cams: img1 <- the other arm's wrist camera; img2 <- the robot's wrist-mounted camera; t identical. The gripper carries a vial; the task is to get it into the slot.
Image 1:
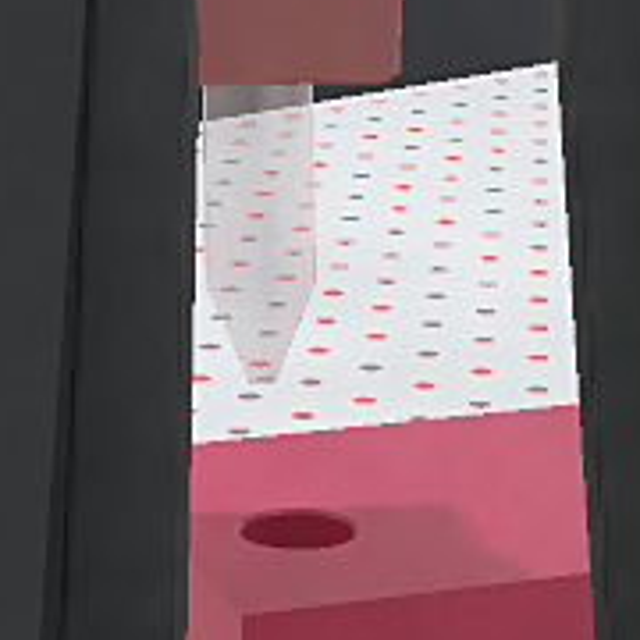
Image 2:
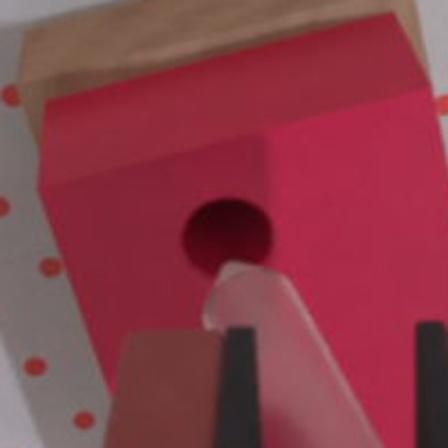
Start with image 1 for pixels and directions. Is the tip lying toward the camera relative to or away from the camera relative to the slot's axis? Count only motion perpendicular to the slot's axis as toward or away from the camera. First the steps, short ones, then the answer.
Image 1: tip at [262, 381], slot at [297, 528]
Image 2: tip at [232, 272], slot at [227, 240]
Let g be the gap along the axis, d the offset away from image 1's camera, and s the offset to the right in image 1
s ≈ -3.1 mm
In image 1 it looks 12.3 mm out along the axis: 0.94 g + 0.33 d = 12.3
In image 2 it looks -0.1 mm across the axis (right is positive): 0.97 d - 0.24 s = -0.1
Solving: g = 13.4 mm, d = -0.9 mm
=> Toward
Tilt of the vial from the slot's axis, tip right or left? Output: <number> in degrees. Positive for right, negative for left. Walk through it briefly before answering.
Tip at [262, 381]
20 mm back along its center line: [258, 143]
If it were straight, that would be at [264, 148]
The difference has a component of 6.4 px left
At about 12.07 px/mm, that's 6.4 / 12.07 = 0.5 mm
Its rear end leans asin(0.5 / 20) = 1° that way, so its tip points right
=> +1
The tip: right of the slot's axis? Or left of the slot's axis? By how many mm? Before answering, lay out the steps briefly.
Tip at [262, 381], slot at [297, 528]
Gap along the axis ≈ 13.4 mm
Pushed straight in, it lands at [260, 531]
Its miss has a component of 36.9 px left
Scale that way ≈ 11.74 px/mm
Offset = 36.9 / 11.74 = 3.1 mm
=> 3.1 mm left
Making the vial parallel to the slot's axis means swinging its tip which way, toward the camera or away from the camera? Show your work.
If it were straight, the vial would be seen about 73° from end-on
It's seen about 82° from end-on
Its rear end leans 82 - 73 = 9° away from the camera, so its tip points toward the camera
=> Away
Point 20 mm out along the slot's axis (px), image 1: [300, 302]
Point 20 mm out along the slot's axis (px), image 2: [241, 333]
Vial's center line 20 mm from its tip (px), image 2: [282, 373]
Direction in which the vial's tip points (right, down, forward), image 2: [-0.27, -0.45, 0.85]
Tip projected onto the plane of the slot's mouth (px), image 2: [223, 213]
